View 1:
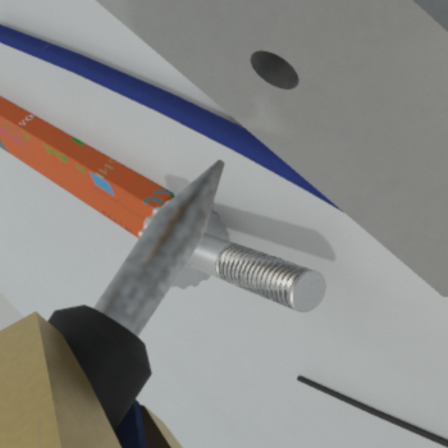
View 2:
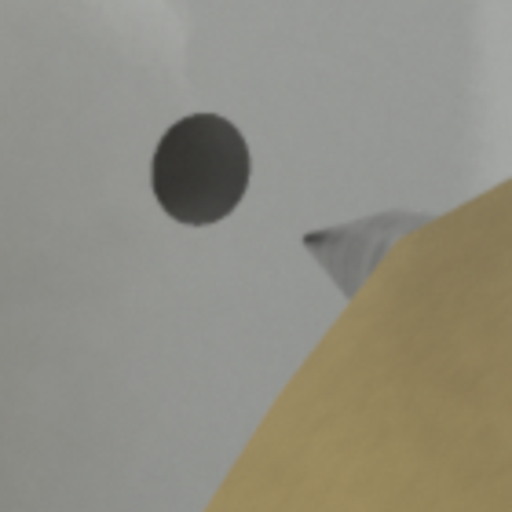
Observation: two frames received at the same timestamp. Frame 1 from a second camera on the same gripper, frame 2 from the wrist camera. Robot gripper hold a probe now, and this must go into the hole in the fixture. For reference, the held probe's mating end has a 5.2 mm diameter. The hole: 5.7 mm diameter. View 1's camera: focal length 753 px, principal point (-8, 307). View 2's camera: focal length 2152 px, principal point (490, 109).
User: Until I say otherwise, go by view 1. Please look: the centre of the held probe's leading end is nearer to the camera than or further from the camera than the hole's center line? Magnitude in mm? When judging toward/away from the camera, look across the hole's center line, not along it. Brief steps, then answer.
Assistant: View 1: tip at (221, 162), hole at (274, 70)
View 2: tip at (309, 240), hole at (201, 169)
Let g be the gap along the axis, d the offset away from view 1's camera, and s the offset to the right in view 1
s ≈ 1.4 mm
In view 1 it looks 9.5 mm out along the axis: 0.88 g + 0.47 d = 9.5
In view 2 it looks 2.1 mm across the axis (down is positive): -0.94 d + 0.34 s = 2.1
Solving: g = 11.7 mm, d = -1.7 mm
=> 1.7 mm nearer
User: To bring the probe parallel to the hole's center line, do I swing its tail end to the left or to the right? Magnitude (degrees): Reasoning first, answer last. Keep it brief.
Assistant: Tip at (221, 162)
20 mm back along its center line: (112, 327)
If it were straight, that would be at (100, 319)
The difference has a component of 14.1 px to the right
At about 10.21 px/mm, that's 14.1 / 10.21 = 1.4 mm
Its tail end leans asin(1.4 / 20) = 4° that way, so its tip points to the left
=> 4° left
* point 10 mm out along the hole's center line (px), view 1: (216, 145)
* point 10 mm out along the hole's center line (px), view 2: (311, 193)
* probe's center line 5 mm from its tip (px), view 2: (366, 258)
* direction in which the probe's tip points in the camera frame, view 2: [-0.56, -0.10, 0.82]
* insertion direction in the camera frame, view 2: [-0.61, -0.09, 0.79]
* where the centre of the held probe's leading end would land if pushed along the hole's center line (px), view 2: (179, 208)
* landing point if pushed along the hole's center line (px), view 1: (291, 71)
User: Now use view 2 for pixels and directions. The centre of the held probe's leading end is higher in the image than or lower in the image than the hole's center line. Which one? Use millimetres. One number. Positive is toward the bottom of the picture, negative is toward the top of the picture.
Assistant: 2.1
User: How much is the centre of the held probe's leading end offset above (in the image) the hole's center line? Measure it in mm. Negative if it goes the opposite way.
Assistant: -2.1
